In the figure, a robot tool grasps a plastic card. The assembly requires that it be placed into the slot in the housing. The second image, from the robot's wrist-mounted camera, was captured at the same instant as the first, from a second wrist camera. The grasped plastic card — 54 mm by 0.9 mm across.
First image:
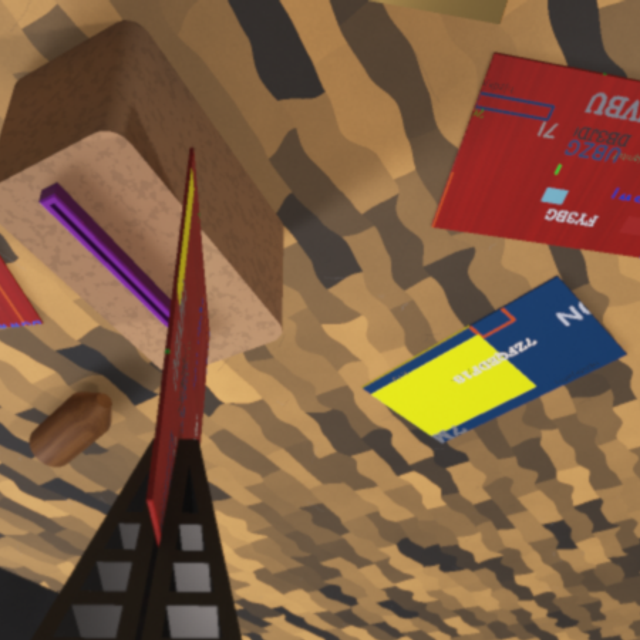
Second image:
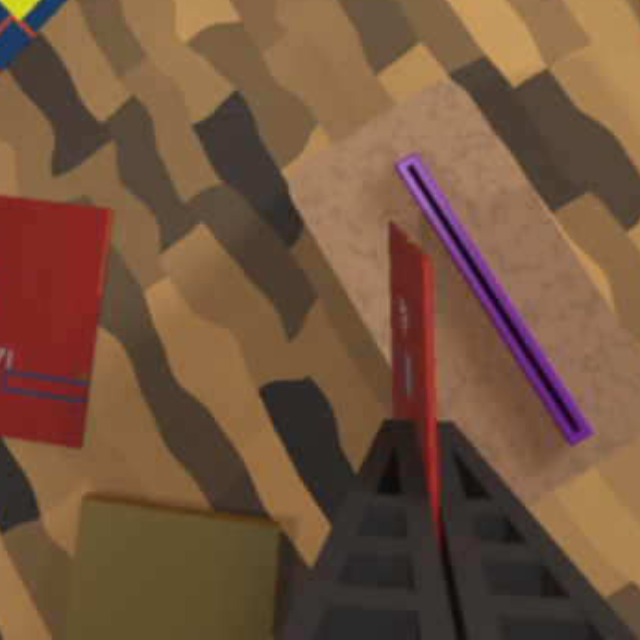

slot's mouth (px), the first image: x=132, y=284
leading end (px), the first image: x=201, y=251
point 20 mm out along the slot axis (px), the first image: x=123, y=346
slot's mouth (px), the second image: x=490, y=293
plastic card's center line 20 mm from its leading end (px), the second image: x=400, y=396
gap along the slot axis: 2.3 mm
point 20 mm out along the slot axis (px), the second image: x=506, y=302
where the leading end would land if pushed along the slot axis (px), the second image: x=393, y=370
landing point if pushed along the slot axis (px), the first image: x=201, y=244
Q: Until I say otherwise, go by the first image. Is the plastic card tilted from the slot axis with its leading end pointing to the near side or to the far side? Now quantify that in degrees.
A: 2 degrees to the far side
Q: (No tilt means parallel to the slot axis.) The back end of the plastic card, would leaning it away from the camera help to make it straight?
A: Yes
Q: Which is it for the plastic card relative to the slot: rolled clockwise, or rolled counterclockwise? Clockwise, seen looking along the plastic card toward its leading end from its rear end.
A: clockwise
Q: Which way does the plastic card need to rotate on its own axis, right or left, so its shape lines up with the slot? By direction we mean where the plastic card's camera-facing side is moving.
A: left
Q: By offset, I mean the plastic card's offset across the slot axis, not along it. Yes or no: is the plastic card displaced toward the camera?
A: Yes
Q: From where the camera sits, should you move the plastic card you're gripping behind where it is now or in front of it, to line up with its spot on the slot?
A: Behind
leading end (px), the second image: x=394, y=372
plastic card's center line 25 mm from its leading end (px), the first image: x=193, y=329
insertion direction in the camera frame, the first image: [-0.03, -0.88, 0.48]
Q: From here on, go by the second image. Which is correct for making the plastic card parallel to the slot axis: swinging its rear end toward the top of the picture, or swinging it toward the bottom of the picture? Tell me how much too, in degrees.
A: 2 degrees up
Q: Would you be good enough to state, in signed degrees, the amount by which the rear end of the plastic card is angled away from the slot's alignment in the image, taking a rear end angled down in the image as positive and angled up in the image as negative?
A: +2°
